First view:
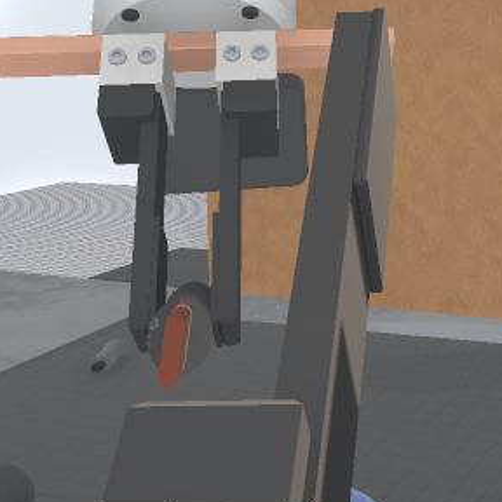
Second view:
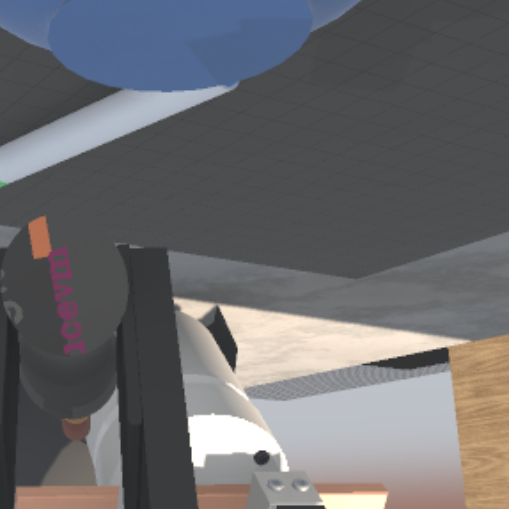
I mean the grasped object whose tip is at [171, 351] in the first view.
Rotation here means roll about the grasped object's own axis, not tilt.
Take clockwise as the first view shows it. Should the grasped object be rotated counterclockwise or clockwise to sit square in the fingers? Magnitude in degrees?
Counterclockwise, 9 deg

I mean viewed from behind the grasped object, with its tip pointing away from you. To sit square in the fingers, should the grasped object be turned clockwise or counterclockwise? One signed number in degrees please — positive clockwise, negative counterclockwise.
+9
